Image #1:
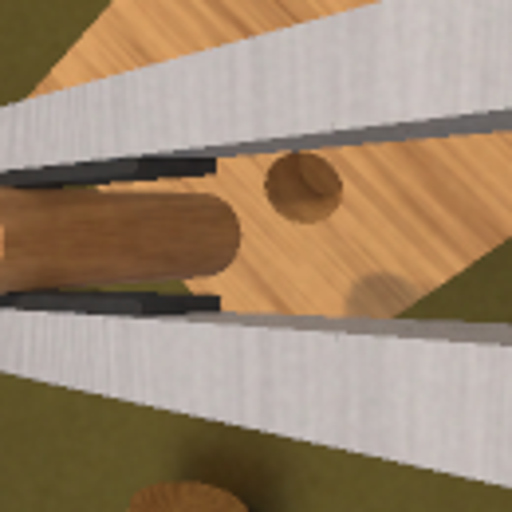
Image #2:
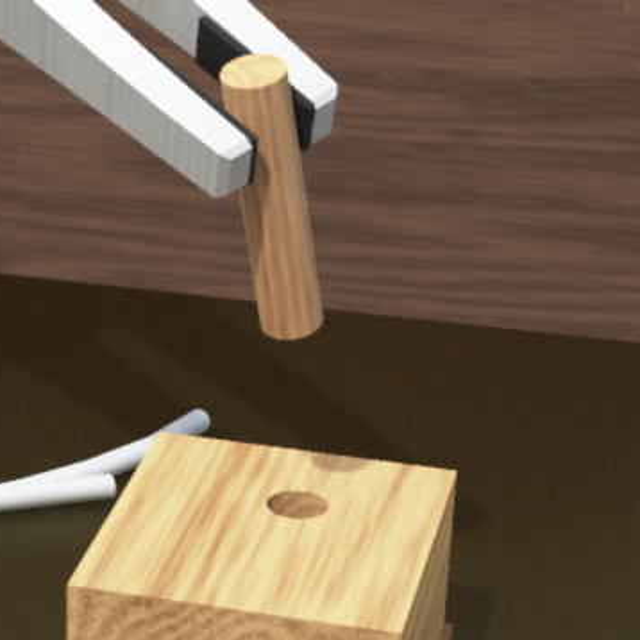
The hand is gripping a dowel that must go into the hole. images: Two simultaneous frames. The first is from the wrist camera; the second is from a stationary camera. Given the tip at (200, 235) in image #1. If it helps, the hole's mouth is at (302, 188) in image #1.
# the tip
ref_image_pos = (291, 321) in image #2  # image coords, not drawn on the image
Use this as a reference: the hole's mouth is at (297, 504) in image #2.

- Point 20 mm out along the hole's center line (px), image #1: (260, 218)
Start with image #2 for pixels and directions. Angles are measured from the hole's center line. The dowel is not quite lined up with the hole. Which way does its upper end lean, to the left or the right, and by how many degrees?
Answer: To the left, 9.5°
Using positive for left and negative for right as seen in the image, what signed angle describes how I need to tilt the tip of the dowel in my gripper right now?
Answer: 9.5°
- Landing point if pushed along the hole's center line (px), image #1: (301, 165)
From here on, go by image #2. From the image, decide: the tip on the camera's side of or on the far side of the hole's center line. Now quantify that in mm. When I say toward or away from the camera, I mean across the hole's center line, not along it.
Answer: 3 mm to the camera's side
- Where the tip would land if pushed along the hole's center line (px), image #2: (282, 509)
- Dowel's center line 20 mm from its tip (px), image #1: (131, 236)
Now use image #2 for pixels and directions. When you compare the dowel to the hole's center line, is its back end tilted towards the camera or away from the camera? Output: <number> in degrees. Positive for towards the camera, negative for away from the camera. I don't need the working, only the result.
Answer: 13.2
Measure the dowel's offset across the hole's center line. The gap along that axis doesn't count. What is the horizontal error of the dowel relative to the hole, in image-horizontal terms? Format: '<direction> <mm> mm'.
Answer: left 3 mm
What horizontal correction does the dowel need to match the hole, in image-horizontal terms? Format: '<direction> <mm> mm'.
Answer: right 3 mm
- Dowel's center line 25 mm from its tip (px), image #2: (276, 220)
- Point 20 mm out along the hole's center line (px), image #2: (302, 420)
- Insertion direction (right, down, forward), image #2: [-0.02, 0.91, 0.42]
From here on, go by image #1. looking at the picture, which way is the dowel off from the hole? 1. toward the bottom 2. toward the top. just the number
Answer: 2
